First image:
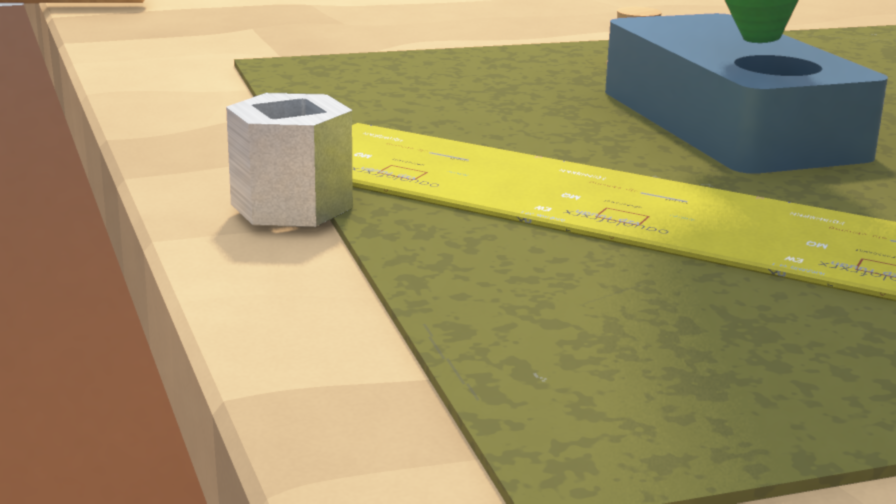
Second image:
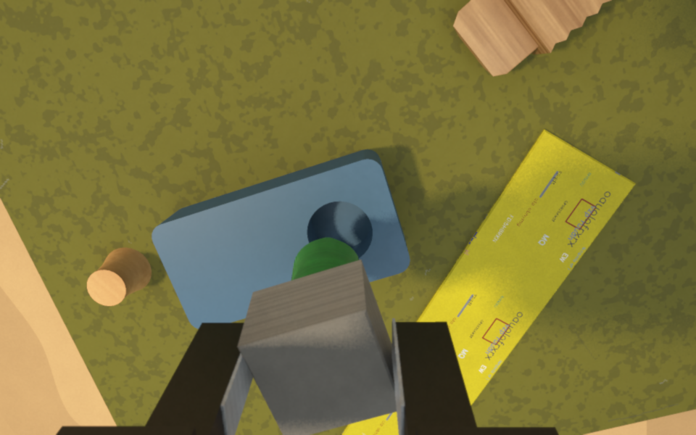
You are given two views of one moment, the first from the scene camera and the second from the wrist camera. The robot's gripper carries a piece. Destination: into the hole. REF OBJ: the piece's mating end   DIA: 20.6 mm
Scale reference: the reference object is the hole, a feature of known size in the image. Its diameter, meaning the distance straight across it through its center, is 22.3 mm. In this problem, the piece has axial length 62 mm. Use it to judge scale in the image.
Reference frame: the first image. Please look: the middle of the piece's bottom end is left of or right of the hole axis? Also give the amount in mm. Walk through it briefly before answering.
Tip at (761, 37), hole at (777, 65)
Gap along the axis ≈ 6.2 mm
Pushed straight in, it lands at (759, 61)
Its miss has a component of 19.1 px left
Scale that way ≈ 3.96 px/mm
Offset = 19.1 / 3.96 = 4.8 mm
=> 4.8 mm left
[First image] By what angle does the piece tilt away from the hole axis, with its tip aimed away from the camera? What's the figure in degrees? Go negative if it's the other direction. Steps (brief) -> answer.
If it were straight, the piece would be seen about 78° from end-on
It's seen about 73° from end-on
Its tail end leans 78 - 73 = 5° towards the camera, so its tip points away from the camera
=> 5
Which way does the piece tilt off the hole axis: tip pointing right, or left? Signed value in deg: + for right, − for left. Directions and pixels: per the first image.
6
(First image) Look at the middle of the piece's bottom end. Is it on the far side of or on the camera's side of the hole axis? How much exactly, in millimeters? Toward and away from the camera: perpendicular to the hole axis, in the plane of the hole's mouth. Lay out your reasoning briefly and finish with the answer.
The first image: tip at (761, 37), hole at (777, 65)
The second image: tip at (327, 250), hole at (339, 233)
Let g be the gap along the axis, d the offset away from the first image's camera, and s the offset to the right in the first image
s ≈ -4.8 mm
In the first image it looks 6.6 mm out along the axis: 0.97 g + 0.23 d = 6.6
In the second image it looks -3.1 mm across the axis (right is positive): -0.99 d + 0.12 s = -3.1
Solving: g = 6.2 mm, d = 2.5 mm
=> 2.5 mm to the far side
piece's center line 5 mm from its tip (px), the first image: (762, 18)
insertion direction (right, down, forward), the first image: [-0.02, 0.92, 0.38]
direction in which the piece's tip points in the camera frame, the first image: [0.10, 0.90, 0.43]
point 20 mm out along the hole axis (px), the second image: (336, 253)
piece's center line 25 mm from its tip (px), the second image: (326, 290)
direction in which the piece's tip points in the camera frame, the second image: [-0.02, -0.40, 0.92]
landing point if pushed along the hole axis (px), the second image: (328, 244)
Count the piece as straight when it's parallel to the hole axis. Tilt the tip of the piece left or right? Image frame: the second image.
Right
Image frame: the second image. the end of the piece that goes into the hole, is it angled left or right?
left
